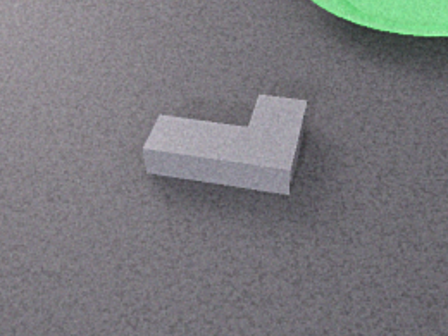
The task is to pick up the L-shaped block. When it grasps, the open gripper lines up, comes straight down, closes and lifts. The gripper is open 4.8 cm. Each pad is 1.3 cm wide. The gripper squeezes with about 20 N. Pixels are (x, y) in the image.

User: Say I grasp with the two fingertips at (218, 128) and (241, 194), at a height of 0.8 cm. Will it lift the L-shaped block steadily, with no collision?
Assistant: Yes.
